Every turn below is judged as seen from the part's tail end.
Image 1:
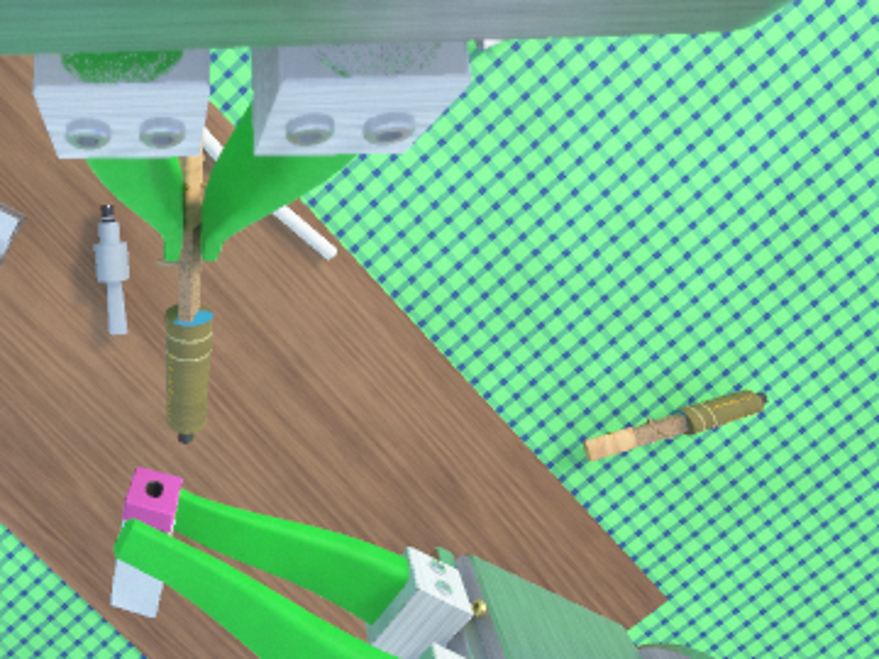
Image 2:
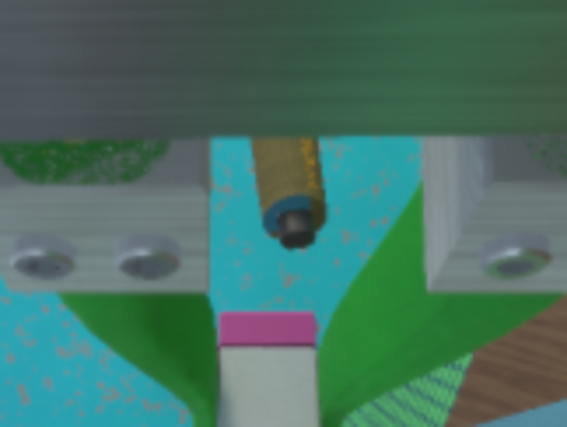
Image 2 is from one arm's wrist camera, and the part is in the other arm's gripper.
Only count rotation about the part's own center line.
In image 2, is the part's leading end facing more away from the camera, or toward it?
Toward
